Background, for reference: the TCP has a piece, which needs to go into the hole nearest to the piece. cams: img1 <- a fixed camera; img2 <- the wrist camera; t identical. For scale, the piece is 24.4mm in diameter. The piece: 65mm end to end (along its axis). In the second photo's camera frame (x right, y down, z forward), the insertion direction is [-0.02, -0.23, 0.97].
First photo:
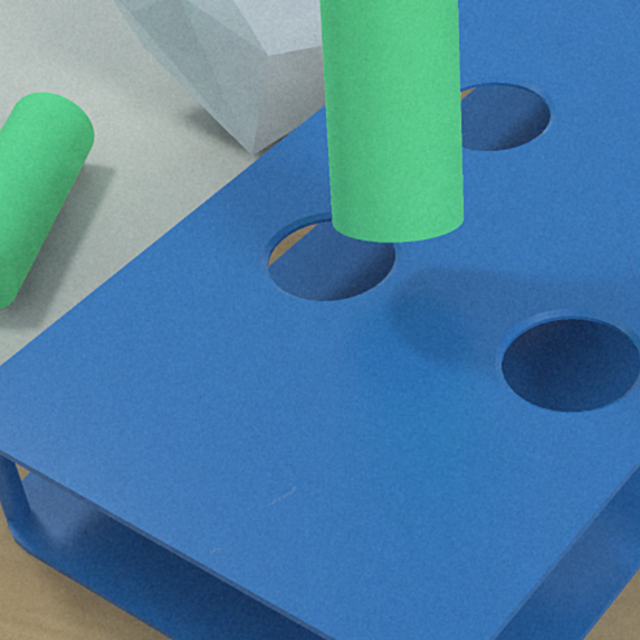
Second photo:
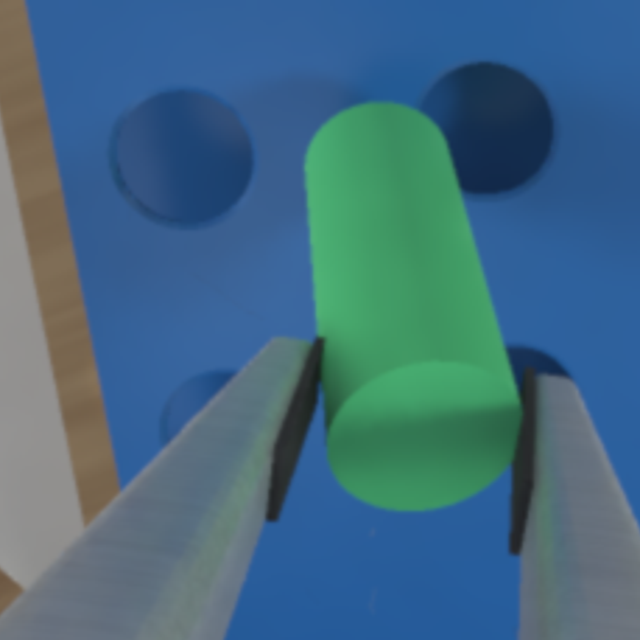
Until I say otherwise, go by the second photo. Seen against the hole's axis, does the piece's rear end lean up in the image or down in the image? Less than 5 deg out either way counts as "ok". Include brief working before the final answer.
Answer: Leading end at (377, 165)
50 mm back along its center line: (412, 358)
If it were straight, that would be at (330, 271)
The difference has a component of 96.1 px down in the image
At about 7.14 px/mm, that's 96.1 / 7.14 = 13.5 mm
Its rear end leans asin(13.5 / 50) = 16° that way, so its leading end points up in the image
=> Down
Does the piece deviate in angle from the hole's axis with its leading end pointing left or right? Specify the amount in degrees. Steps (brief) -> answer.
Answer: Leading end at (377, 165)
50 mm back along its center line: (412, 358)
If it were straight, that would be at (330, 271)
The difference has a component of 75.3 px right
At about 7.63 px/mm, that's 75.3 / 7.63 = 9.9 mm
Its rear end leans asin(9.9 / 50) = 11° that way, so its leading end points left
=> Left, 11 deg
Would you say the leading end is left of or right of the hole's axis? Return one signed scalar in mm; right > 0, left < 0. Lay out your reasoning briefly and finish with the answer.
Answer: Leading end at (377, 165), hole at (485, 130)
Gap along the axis ≈ 16.2 mm
Pushed straight in, it lands at (388, 141)
Its miss has a component of 96.7 px left
Scale that way ≈ 5.45 px/mm
Offset = 96.7 / 5.45 = 17.7 mm
=> -17.7
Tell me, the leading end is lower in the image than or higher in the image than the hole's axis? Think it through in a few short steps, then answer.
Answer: Leading end at (377, 165), hole at (485, 130)
Gap along the axis ≈ 16.2 mm
Pushed straight in, it lands at (388, 141)
Its miss has a component of 10.2 px down in the image
Scale that way ≈ 5.3 px/mm
Offset = 10.2 / 5.3 = 1.9 mm
=> Lower
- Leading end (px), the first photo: (398, 219)
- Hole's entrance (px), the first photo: (331, 255)
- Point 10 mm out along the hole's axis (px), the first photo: (325, 215)
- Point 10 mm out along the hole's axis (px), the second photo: (483, 144)
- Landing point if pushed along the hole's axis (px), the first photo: (404, 285)
